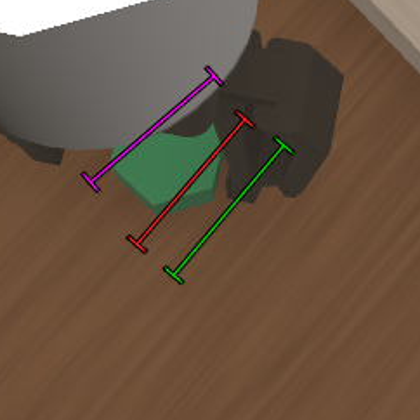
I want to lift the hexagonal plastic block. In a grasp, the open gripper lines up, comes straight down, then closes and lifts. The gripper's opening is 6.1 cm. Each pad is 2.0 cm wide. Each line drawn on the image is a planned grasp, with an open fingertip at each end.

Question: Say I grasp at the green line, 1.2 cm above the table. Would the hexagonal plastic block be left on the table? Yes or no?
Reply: Yes
